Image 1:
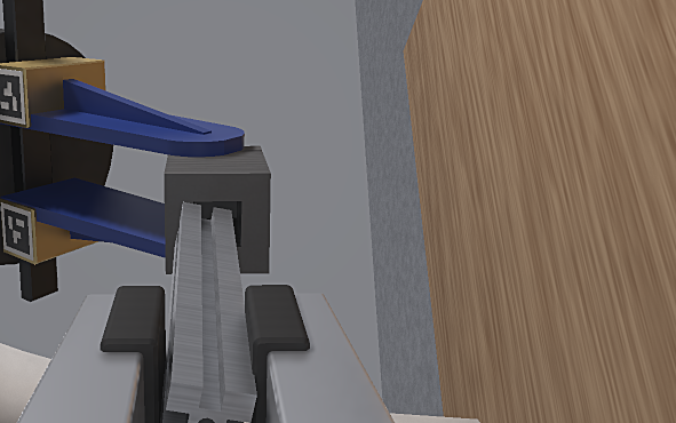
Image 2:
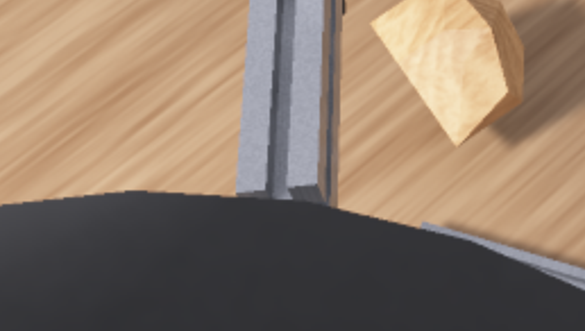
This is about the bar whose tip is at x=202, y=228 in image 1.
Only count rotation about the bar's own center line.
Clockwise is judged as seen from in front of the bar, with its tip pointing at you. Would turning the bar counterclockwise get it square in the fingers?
no
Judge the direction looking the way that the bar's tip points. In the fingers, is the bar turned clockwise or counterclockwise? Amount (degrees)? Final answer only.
11° clockwise
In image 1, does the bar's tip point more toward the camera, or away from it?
away
